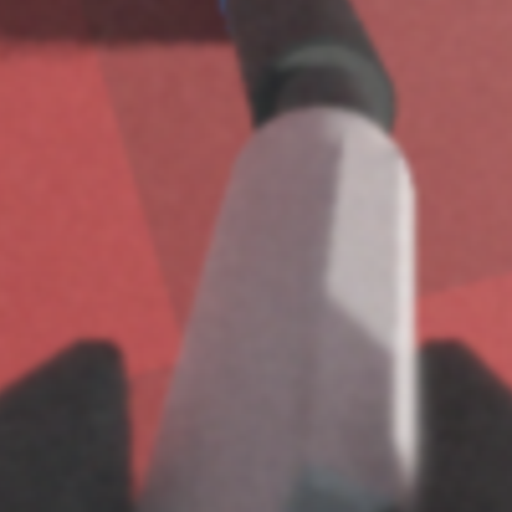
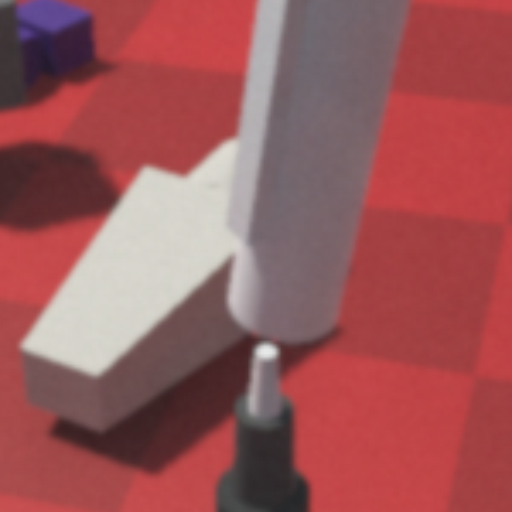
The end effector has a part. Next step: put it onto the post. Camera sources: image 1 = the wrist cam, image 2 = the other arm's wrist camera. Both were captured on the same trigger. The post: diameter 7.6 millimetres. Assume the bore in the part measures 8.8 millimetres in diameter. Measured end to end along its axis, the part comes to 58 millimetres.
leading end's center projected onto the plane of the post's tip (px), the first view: (308, 157)
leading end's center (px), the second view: (283, 307)

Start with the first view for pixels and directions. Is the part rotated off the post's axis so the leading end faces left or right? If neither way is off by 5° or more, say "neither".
right
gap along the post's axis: 8.5 mm

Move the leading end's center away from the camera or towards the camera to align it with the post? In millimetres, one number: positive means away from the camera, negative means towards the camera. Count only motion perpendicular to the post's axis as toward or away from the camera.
3.1

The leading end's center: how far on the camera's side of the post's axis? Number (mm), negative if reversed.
3.1
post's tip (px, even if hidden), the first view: (353, 188)
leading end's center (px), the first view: (320, 195)
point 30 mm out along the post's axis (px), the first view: (412, 352)
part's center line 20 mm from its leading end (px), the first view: (304, 307)
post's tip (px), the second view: (266, 351)
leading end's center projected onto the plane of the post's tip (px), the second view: (281, 371)
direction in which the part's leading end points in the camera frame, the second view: [-0.11, 0.71, 0.69]
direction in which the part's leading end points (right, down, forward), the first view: [0.00, -0.33, 0.94]
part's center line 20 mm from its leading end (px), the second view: (314, 146)

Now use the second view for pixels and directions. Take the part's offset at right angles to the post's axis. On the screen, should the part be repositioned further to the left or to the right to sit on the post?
It should be repositioned further to the left.

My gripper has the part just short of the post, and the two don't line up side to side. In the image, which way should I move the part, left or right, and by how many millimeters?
Left, 1.7 mm
